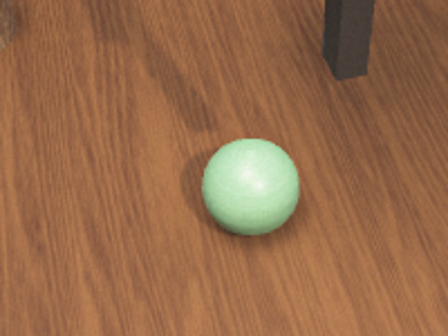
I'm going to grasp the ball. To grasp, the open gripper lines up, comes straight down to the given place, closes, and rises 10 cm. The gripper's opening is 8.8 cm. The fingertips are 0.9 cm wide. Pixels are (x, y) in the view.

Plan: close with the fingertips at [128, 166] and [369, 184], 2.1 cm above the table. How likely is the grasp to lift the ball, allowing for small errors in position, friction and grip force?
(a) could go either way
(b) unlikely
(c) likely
a
